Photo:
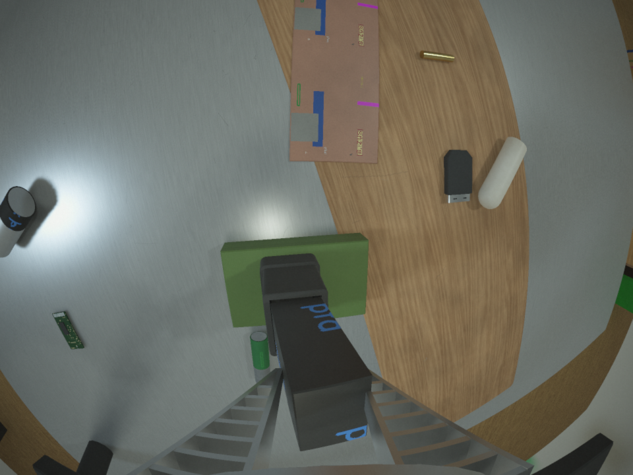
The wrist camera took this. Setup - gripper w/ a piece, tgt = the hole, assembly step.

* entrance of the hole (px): [297, 325]
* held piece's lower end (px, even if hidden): [297, 327]
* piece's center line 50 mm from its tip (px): [323, 393]
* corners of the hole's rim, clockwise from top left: [269, 300], [321, 295], [322, 346], [275, 352]
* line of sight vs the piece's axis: 32°
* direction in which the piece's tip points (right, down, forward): [-0.25, -0.22, 0.94]
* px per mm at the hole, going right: 1.9
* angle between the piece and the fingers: 18°
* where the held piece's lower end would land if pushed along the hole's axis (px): [297, 325]
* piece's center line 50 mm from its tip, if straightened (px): [313, 400]
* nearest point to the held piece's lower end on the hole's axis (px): [298, 327]
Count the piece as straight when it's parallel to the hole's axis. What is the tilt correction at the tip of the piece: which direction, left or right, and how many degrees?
Right, 5°
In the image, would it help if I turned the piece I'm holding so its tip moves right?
Yes
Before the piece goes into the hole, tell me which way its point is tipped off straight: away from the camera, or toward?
Away
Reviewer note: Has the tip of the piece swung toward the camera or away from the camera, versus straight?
The tip has swung 3° away from the camera.
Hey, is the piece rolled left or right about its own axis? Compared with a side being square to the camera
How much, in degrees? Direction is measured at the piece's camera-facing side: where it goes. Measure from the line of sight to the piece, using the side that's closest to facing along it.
right, 13°
